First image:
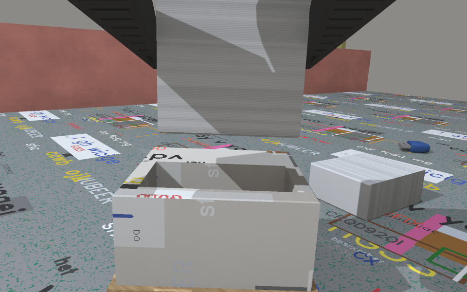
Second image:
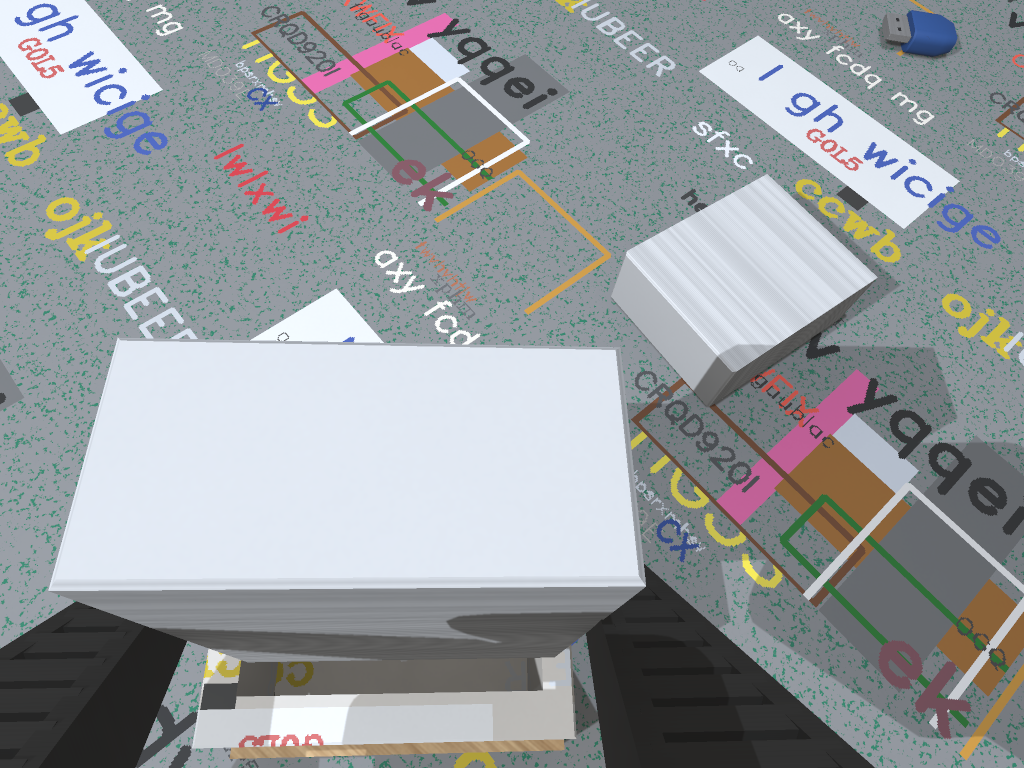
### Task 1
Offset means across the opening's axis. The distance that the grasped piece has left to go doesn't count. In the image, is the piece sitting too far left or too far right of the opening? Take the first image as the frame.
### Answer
Right

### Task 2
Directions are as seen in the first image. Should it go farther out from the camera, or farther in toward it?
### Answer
Farther in toward the camera, 0.7 mm.
